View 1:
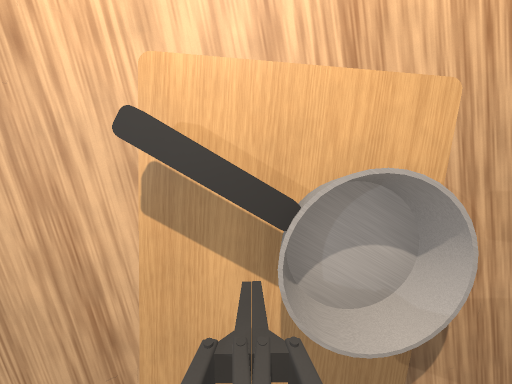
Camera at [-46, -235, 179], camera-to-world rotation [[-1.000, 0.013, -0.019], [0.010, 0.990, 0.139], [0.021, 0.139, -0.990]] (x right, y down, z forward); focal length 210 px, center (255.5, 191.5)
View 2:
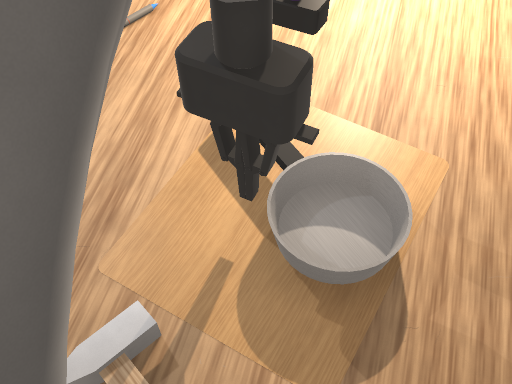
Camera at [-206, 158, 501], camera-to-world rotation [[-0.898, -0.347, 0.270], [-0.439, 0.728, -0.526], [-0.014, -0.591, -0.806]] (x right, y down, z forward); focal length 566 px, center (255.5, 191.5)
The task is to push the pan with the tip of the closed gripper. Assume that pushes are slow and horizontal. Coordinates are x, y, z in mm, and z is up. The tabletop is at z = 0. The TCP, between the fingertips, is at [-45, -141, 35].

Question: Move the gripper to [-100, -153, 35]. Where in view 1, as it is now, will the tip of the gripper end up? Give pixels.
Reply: [325, 273]

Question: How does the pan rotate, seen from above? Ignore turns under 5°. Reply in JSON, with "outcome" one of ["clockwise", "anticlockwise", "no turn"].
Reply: {"outcome": "no turn"}
